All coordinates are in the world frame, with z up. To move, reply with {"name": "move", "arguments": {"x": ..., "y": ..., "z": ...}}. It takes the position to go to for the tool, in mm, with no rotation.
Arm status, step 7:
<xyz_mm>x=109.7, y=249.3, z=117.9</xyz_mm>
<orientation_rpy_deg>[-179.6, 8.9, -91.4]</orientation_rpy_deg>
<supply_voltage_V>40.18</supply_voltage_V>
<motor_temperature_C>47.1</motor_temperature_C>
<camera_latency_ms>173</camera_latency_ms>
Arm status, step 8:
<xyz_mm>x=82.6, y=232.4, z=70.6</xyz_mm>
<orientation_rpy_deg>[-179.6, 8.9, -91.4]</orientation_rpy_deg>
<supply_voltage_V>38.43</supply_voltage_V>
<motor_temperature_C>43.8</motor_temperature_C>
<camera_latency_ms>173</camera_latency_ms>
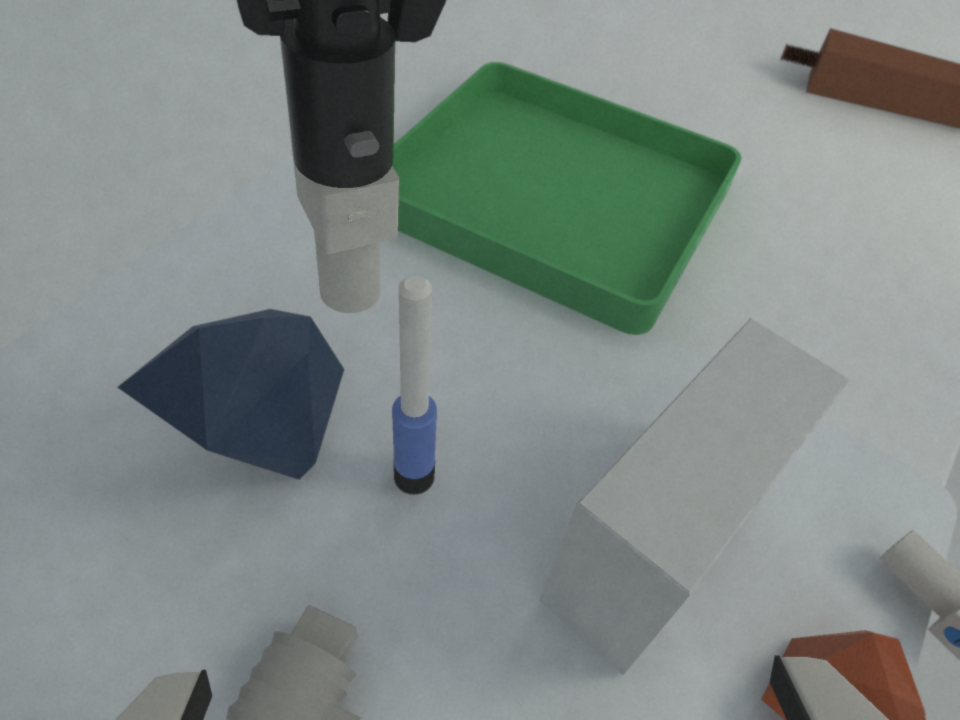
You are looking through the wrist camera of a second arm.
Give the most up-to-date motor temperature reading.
43.8 C
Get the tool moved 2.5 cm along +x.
{"name": "move", "arguments": {"x": 107.6, "y": 232.4, "z": 70.6}}
